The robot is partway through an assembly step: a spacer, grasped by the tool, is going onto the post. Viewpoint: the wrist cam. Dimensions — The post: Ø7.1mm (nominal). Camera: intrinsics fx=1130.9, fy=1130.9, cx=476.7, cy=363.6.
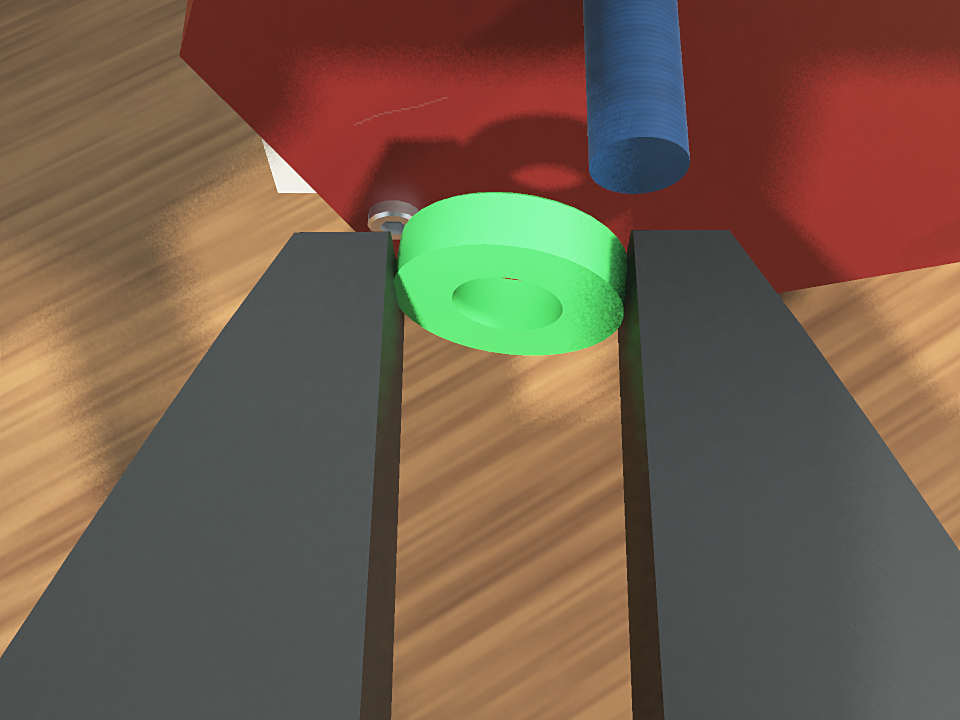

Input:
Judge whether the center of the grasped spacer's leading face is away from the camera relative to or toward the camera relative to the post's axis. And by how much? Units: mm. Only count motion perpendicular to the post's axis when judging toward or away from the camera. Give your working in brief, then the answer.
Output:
Leading end at (514, 253), post at (639, 166)
Gap along the axis ≈ 4.8 mm
Pushed straight on, it lands at (513, 197)
Its miss has a component of 25.6 px away from the camera
Scale that way ≈ 7.61 px/mm
Offset = 25.6 / 7.61 = 3.4 mm
=> Away, 3.4 mm
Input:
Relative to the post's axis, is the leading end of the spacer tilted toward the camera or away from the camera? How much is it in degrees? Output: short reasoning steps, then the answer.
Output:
If it were straight, the spacer would be seen about 60° from end-on
It's seen about 60° from end-on
Its tail end leans 60 - 60 = 0°
=> 0°
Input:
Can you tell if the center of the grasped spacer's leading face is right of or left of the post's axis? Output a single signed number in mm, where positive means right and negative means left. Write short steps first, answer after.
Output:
Leading end at (514, 253), post at (639, 166)
Gap along the axis ≈ 4.8 mm
Pushed straight on, it lands at (513, 197)
Its miss has a component of 126.1 px left
Scale that way ≈ 13.76 px/mm
Offset = 126.1 / 13.76 = 9.2 mm
=> -9.2
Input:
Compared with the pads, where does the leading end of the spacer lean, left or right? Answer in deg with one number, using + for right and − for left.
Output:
7
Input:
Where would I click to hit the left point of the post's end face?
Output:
(588, 168)
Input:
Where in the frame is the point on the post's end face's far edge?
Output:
(637, 193)
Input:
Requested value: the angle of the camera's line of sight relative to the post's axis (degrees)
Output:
56°
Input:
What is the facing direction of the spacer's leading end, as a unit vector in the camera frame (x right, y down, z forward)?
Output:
[0.13, -0.90, 0.41]
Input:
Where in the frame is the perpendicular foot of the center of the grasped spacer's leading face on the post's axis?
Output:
(642, 224)
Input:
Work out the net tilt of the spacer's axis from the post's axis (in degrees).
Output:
7°
